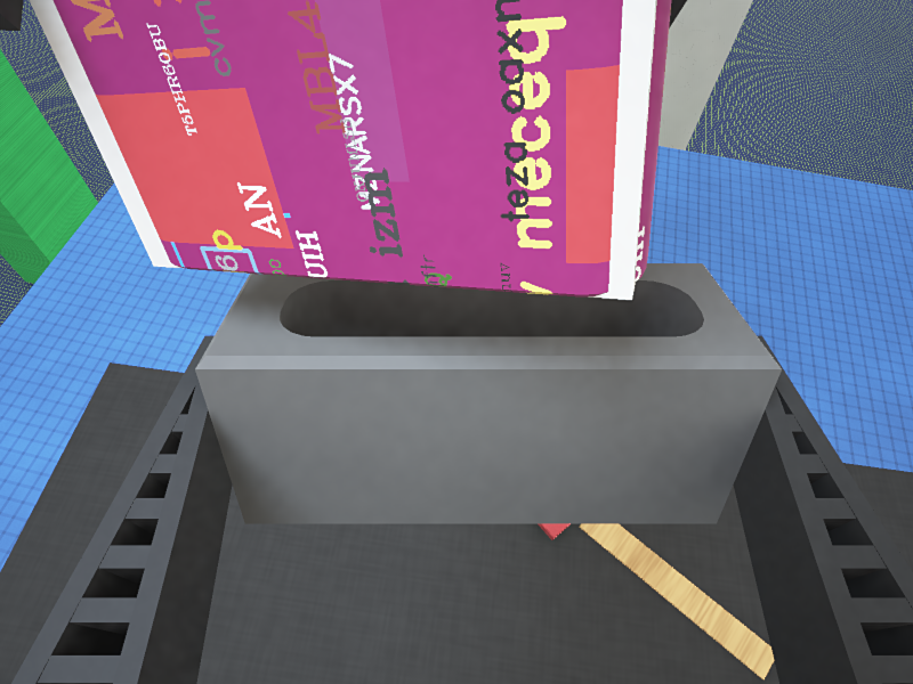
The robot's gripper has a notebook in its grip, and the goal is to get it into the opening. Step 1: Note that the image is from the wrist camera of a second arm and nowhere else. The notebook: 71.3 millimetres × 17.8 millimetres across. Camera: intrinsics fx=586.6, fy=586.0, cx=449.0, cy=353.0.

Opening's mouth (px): [490, 306]
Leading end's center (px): [385, 253]
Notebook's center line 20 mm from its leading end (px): [355, 106]
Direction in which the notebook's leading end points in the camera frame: [0.12, 0.80, 0.59]
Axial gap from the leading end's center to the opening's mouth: 15.7 mm
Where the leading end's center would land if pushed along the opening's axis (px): [391, 342]

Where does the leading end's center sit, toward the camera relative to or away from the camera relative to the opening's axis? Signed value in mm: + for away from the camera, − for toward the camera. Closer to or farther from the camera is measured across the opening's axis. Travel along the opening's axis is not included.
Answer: -10.6

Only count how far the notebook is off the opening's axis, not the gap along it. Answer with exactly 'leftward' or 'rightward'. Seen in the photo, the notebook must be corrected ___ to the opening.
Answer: rightward

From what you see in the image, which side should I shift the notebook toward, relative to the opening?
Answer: The right

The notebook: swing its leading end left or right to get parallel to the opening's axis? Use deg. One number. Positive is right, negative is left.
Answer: -7

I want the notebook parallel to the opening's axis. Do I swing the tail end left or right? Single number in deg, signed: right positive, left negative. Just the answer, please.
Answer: 7

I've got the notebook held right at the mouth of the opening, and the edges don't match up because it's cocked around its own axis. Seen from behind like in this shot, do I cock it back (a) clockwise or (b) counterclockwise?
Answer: b

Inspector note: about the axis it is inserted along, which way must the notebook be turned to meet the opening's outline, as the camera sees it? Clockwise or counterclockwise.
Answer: counterclockwise
